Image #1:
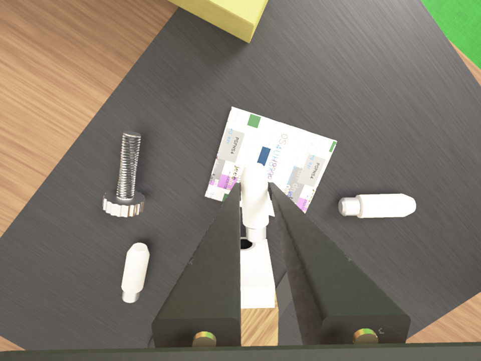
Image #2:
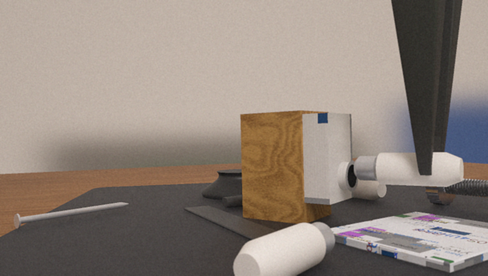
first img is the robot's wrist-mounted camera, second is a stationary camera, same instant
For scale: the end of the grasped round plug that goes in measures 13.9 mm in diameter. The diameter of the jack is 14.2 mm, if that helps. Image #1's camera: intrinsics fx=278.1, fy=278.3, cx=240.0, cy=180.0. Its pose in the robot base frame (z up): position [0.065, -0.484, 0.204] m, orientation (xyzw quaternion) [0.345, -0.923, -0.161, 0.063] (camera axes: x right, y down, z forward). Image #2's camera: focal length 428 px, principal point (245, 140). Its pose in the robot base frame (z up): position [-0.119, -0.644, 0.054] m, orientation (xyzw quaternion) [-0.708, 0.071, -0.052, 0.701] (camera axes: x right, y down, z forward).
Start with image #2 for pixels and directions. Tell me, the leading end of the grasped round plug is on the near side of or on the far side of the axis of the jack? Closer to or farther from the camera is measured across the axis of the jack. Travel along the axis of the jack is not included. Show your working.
Image #2: leading end at (357, 168), jack at (352, 176)
Image #1: leading end at (256, 239), jack at (242, 244)
Let g be the gap along the axis, d the offset away from image #2's camera, and s the offset downward in image #2
s ≈ -4.8 mm
In image #2 it looks 2.6 mm out along the axis: 0.92 g + 0.4 d = 2.6
In image #1 it looks 9.6 mm across the axis (right is positive): -0.99 d + 0.1 s = 9.6
Solving: g = 7.3 mm, d = -10.2 mm
=> near side

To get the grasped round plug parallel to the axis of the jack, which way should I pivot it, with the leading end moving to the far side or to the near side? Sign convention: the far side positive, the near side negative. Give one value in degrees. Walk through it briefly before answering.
If it were straight, the grasped round plug would be seen about 67° from end-on
It's seen about 69° from end-on
Its back end leans 69 - 67 = 2° to the far side, so its leading end points to the near side
=> 2
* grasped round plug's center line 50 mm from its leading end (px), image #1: (253, 172)
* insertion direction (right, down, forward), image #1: [0.03, 0.94, 0.34]
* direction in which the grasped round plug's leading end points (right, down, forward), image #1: [0.05, 0.94, 0.35]
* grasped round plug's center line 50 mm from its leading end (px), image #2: (451, 169)
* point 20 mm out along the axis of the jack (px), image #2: (385, 177)
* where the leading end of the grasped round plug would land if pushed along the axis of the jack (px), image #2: (345, 167)
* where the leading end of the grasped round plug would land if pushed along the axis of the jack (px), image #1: (256, 248)

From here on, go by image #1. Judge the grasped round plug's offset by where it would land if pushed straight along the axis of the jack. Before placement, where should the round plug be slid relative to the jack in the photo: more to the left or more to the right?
It should be slid more to the left.

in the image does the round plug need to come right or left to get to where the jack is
left
